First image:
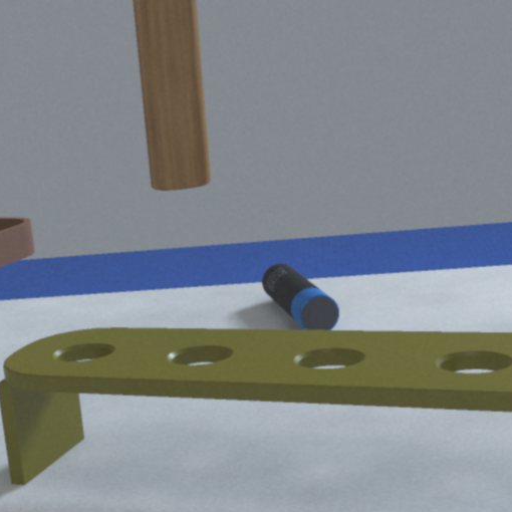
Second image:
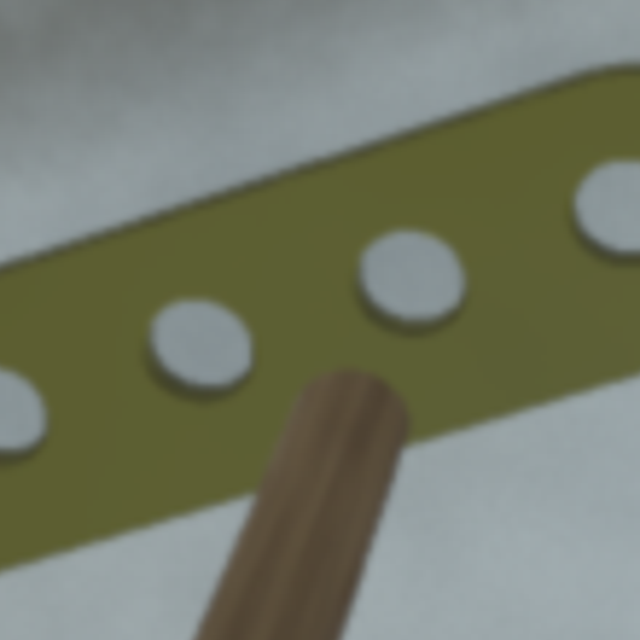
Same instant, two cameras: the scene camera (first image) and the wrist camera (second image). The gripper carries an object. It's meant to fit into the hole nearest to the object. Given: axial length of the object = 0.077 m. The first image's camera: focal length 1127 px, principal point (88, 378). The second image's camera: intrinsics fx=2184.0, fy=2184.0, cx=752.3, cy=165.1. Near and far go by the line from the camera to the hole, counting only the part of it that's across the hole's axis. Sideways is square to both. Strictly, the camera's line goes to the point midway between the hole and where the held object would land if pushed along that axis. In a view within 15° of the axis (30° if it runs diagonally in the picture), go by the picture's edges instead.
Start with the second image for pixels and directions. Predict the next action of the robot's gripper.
Move the object 0.6 mm right and 1.0 mm to the far side. Then slide it straight in.
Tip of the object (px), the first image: (181, 185)
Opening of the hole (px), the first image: (200, 354)
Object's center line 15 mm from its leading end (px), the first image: (173, 95)
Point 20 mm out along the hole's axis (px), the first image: (190, 244)
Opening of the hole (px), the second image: (409, 283)
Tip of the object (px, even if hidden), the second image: (352, 419)
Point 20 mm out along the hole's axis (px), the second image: (375, 375)
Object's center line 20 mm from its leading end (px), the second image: (306, 540)
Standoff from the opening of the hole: 30.4 mm
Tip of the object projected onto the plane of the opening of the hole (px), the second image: (407, 274)
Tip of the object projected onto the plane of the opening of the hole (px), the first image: (196, 356)
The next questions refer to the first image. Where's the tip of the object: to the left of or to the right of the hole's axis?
Left
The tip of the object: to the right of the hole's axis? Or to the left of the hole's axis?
Left
